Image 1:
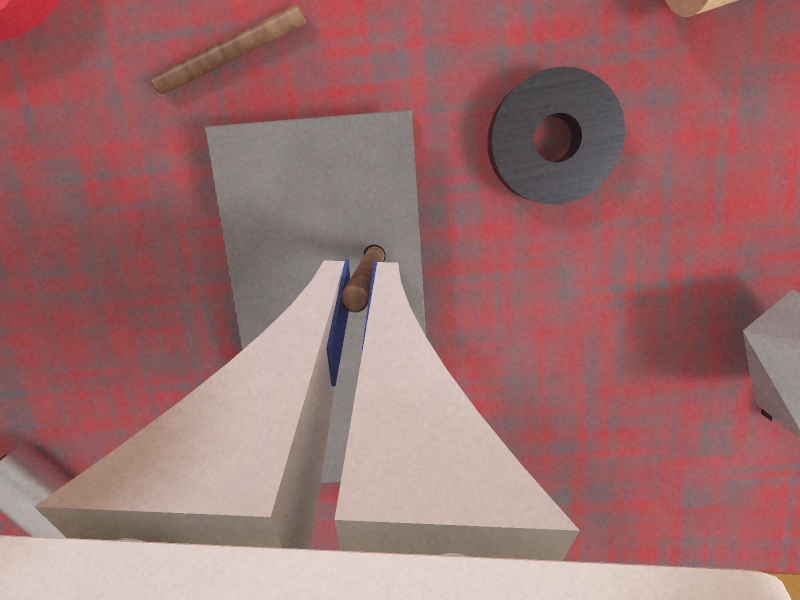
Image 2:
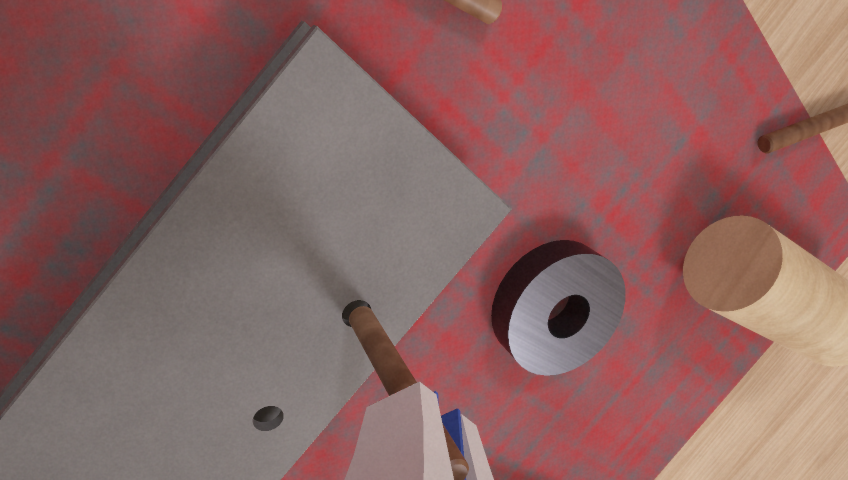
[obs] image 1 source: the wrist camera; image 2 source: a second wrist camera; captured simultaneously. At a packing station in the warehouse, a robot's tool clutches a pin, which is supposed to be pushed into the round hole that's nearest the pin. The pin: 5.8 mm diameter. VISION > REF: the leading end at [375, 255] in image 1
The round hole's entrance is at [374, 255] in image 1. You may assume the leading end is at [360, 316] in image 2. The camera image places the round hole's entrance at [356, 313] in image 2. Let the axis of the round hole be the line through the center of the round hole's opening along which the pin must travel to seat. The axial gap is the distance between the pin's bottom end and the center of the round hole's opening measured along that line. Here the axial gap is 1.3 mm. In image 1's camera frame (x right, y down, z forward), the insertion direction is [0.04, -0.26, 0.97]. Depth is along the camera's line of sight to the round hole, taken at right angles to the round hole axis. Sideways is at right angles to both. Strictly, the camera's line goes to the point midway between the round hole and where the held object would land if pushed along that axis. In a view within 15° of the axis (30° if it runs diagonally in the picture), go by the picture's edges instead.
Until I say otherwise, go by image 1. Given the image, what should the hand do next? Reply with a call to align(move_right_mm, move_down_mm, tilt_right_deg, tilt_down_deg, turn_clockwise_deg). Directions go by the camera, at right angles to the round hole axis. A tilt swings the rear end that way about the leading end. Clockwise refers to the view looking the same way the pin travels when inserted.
align(-0.4, 0.3, 0, 0, 0)
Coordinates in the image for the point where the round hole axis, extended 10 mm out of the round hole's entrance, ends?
[371, 261]
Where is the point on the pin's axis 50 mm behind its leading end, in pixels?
[355, 298]
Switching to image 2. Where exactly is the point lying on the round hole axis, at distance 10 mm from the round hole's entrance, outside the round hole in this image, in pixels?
[369, 336]
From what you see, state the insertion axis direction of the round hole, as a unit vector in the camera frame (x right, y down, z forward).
[-0.37, -0.38, 0.85]
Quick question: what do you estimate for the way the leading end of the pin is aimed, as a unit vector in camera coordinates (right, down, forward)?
[-0.37, -0.38, 0.85]
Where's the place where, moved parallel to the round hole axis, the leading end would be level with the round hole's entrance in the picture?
[359, 313]
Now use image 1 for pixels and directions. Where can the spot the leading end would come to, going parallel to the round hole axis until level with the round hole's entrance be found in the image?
[375, 254]
